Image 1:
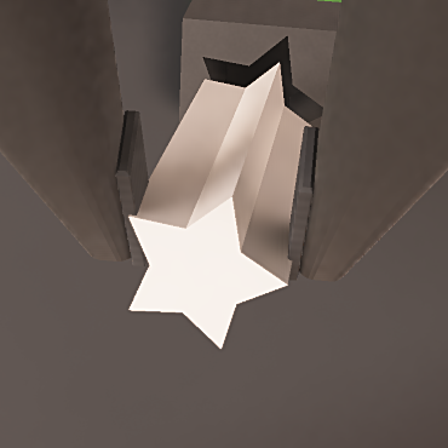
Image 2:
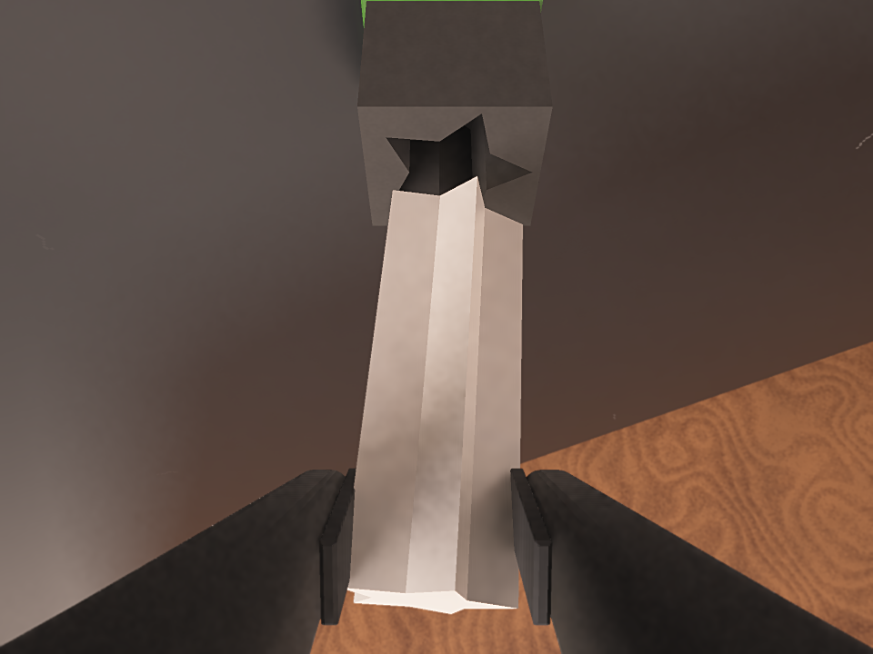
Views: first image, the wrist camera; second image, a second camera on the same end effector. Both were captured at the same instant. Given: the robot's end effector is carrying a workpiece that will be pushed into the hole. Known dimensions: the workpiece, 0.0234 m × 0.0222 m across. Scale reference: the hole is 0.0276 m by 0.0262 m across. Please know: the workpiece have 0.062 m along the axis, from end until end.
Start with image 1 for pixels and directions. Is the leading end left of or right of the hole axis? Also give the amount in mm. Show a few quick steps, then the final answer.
Leading end at (253, 123), hole at (258, 106)
Gap along the axis ≈ 11.3 mm
Pushed straight in, it lands at (256, 106)
Its miss has a component of 1.5 px left
Scale that way ≈ 4.96 px/mm
Offset = 1.5 / 4.96 = 0.3 mm
Answer: 0.3 mm left

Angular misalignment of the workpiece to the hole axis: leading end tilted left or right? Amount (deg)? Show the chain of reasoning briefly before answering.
Leading end at (253, 123)
50 mm back along its center line: (212, 236)
If it were straight, that would be at (237, 229)
The difference has a component of 23.1 px left
At about 6.78 px/mm, that's 23.1 / 6.78 = 3.4 mm
Its tail end leans asin(3.4 / 50) = 4° that way, so its leading end points right
Answer: 4° right

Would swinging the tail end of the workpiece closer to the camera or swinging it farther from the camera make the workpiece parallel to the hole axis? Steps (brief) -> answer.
Leading end at (253, 123)
50 mm back along its center line: (212, 236)
If it were straight, that would be at (237, 229)
The difference has a component of 11.0 px farther from the camera
At about 6.35 px/mm, that's 11.0 / 6.35 = 1.7 mm
Its tail end leans asin(1.7 / 50) = 2° that way, so its leading end points closer to the camera
Answer: Closer
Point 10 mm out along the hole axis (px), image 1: (255, 121)
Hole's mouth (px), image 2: (453, 172)
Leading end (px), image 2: (452, 220)
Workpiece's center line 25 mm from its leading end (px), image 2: (442, 348)
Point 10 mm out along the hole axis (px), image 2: (453, 214)
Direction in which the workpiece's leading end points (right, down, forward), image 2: [0.07, -0.87, 0.48]
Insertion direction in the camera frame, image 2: [0.00, -0.86, 0.51]
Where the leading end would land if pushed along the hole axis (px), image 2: (451, 172)

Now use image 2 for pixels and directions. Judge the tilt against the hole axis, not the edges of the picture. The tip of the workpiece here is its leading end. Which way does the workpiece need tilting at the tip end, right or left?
Left
